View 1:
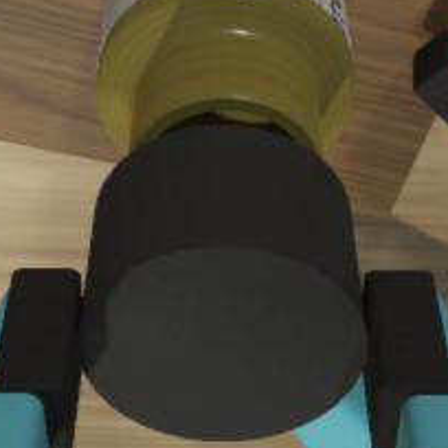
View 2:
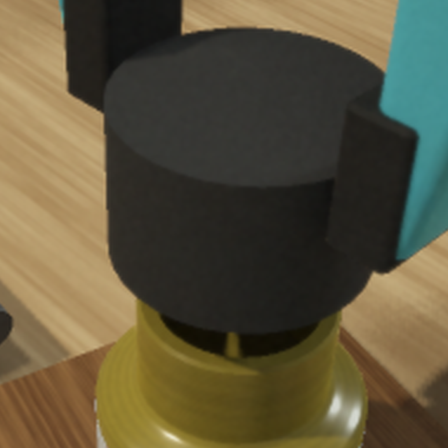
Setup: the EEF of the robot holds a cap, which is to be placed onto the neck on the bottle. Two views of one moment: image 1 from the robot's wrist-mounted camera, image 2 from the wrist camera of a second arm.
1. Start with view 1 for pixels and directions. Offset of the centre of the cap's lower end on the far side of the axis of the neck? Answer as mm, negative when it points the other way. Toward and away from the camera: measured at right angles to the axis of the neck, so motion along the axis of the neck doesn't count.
0
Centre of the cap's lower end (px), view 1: (222, 222)
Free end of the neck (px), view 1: (225, 173)
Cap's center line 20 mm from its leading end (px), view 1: (222, 349)
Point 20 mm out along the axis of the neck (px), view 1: (225, 288)
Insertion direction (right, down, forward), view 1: [0.01, -0.54, 0.84]
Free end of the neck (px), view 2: (238, 298)
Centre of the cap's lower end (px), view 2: (240, 243)
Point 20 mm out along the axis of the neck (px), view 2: (250, 168)
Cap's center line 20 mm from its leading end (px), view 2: (252, 100)
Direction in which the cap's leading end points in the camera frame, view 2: [0.00, 0.71, 0.70]
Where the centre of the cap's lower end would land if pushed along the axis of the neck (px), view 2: (236, 297)
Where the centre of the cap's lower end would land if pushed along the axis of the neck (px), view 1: (222, 174)
